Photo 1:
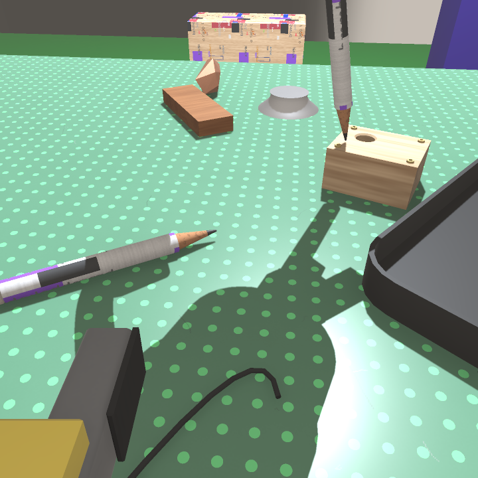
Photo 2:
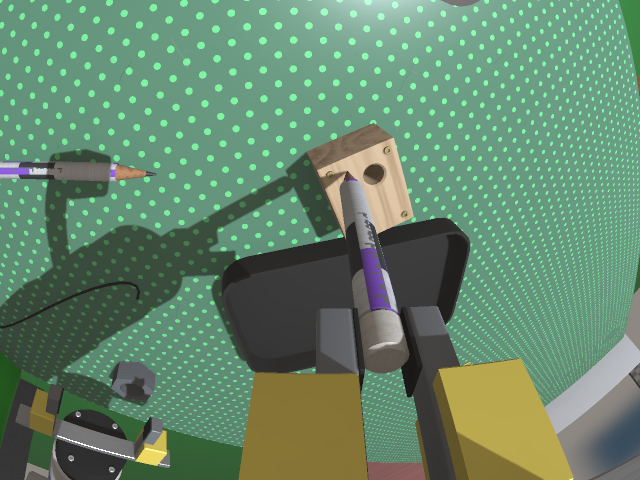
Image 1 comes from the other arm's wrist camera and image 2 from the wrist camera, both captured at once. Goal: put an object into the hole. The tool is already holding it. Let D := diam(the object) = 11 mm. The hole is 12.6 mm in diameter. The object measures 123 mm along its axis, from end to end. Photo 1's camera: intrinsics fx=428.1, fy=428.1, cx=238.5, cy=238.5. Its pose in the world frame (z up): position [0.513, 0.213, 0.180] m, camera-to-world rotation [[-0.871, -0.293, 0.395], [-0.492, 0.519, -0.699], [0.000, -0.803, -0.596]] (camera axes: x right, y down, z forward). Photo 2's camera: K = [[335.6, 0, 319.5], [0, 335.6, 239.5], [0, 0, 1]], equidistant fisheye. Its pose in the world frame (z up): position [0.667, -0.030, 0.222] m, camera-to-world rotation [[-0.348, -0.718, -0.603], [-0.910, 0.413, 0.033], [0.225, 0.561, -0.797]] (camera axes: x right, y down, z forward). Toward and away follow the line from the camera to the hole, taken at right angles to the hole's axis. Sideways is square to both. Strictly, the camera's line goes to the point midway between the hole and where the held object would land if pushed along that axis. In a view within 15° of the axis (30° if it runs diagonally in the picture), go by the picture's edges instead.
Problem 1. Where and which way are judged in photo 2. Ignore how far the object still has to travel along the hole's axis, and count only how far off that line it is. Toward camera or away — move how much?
13.3 mm away from the camera.
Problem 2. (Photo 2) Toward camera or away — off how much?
13.3 mm toward the camera.
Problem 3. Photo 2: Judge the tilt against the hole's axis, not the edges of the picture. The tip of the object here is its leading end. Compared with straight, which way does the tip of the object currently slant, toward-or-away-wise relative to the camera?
Away from the camera
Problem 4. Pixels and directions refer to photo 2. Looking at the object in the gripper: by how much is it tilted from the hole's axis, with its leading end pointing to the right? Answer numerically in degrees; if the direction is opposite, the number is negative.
7
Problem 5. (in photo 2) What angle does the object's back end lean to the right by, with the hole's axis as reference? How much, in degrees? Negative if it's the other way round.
-7
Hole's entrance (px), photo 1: (365, 137)
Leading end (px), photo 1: (345, 140)
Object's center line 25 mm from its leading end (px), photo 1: (343, 104)
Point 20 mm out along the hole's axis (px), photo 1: (371, 108)
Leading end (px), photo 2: (347, 172)
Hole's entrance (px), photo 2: (374, 175)
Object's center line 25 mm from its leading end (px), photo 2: (351, 189)
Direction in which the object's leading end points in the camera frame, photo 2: [0.00, -0.51, 0.86]
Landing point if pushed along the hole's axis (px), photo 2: (346, 171)
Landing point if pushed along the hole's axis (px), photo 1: (345, 142)
